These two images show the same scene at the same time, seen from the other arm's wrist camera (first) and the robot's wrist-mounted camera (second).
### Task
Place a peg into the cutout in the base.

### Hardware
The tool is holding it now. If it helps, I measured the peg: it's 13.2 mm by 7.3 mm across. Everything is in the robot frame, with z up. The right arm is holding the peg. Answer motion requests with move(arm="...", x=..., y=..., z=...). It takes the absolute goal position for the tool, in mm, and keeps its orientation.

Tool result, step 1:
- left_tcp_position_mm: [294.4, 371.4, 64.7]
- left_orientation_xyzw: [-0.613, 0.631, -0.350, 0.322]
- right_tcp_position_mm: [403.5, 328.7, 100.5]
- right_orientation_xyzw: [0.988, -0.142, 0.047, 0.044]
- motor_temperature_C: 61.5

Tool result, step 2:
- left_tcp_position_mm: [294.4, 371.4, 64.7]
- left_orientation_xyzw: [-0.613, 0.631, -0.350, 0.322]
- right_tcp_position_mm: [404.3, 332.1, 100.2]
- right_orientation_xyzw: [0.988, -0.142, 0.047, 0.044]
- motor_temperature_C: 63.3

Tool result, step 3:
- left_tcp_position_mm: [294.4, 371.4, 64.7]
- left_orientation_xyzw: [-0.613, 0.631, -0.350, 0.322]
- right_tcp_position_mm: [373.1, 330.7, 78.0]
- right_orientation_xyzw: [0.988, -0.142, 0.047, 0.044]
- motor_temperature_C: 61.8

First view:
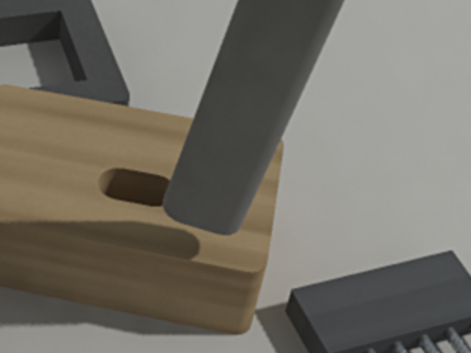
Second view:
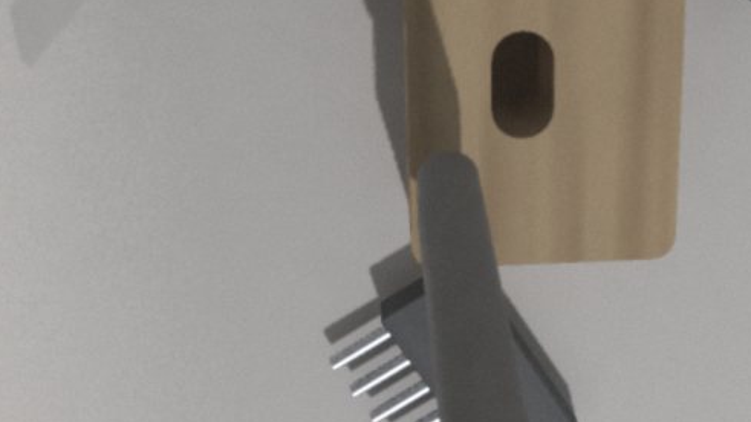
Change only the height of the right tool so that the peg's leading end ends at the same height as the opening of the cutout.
move(arm="right", x=373.1, y=330.7, z=70.8)

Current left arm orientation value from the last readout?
[-0.613, 0.631, -0.350, 0.322]

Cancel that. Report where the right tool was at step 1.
[403.5, 328.7, 100.5]

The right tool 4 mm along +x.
move(arm="right", x=377.1, y=330.7, z=78.0)
